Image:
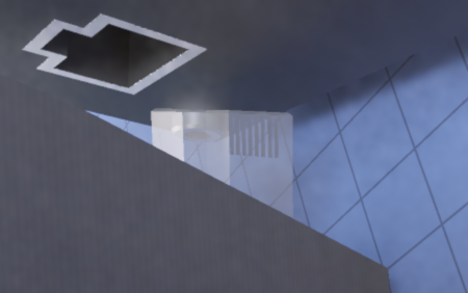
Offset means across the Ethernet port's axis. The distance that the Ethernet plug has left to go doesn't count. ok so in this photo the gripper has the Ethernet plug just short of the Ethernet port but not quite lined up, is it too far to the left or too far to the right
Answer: too far to the right
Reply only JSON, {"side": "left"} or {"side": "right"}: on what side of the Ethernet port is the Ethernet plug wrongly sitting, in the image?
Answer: {"side": "right"}
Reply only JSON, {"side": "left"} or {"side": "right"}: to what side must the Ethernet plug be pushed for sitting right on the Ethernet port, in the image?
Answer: {"side": "left"}
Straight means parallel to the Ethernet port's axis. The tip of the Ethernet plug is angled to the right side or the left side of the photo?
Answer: It is angled to the left side.
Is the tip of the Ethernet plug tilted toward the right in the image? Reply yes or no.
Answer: no
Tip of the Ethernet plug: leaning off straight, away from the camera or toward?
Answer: Toward
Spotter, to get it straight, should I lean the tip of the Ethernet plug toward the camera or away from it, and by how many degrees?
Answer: Away from the camera, 19°
